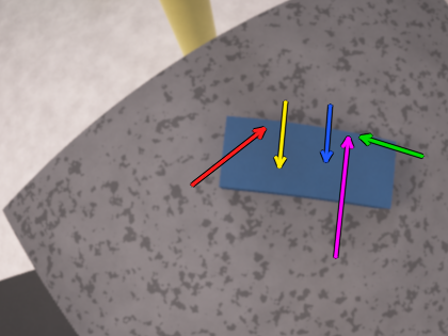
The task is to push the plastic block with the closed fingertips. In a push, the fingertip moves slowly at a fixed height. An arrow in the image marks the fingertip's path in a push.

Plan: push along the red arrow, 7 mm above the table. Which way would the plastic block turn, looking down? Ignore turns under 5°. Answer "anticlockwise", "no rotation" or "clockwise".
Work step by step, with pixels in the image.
The push goes from [192, 184] to [263, 129].
In the image, it goes mostly right.
The center of mass is at [308, 163].
The push's line passes above the center of mass.
Pushing right, above the center of mass, turns it clockwise.
Answer: clockwise
